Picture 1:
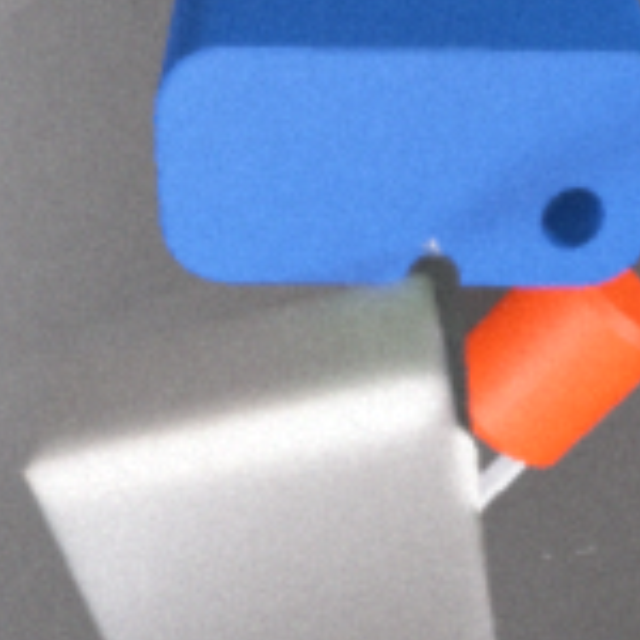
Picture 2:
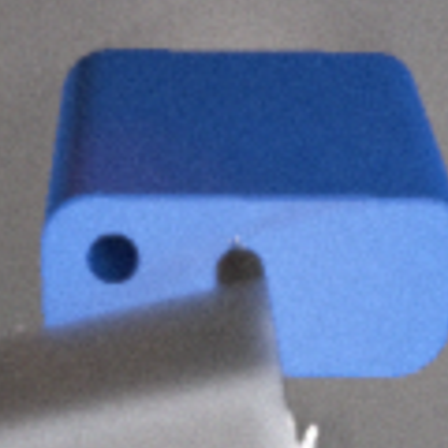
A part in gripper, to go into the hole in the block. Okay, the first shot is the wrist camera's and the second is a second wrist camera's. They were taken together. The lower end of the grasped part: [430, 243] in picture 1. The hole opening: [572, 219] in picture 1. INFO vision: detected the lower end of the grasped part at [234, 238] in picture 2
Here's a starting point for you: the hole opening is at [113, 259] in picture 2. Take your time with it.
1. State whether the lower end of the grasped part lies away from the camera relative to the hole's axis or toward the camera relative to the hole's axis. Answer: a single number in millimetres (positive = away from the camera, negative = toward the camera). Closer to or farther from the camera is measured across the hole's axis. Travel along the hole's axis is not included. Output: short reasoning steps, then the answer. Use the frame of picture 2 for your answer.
Picture 2: leading end at [234, 238], hole at [113, 259]
Picture 1: leading end at [430, 243], hole at [572, 219]
Let g be the gap along the axis, d the offset away from picture 2's camera, and s the offset to the right in picture 2
s ≈ 17.8 mm
In picture 2 it looks -3.8 mm out along the axis: 0.46 g + 0.88 d - 0.09 s = -3.8
In picture 1 it looks -3.5 mm out along the axis: 0.47 g - 0.82 d - 0.32 s = -3.5
Solving: g = 0.2 mm, d = -2.6 mm
Final answer: -2.6
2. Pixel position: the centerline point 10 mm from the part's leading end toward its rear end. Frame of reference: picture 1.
[432, 282]
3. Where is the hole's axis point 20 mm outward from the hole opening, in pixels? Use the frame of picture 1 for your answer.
[594, 301]
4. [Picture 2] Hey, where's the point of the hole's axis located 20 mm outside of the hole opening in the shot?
[109, 331]
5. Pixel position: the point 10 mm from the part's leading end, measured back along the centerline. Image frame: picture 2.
[239, 273]
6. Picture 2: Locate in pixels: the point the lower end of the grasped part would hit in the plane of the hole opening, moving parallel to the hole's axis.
[234, 238]
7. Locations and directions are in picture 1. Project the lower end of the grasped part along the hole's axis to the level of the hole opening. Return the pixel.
[430, 243]
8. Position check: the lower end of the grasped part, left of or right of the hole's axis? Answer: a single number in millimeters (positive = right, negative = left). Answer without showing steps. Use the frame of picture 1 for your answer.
-17.8
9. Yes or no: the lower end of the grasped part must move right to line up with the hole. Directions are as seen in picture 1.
Yes
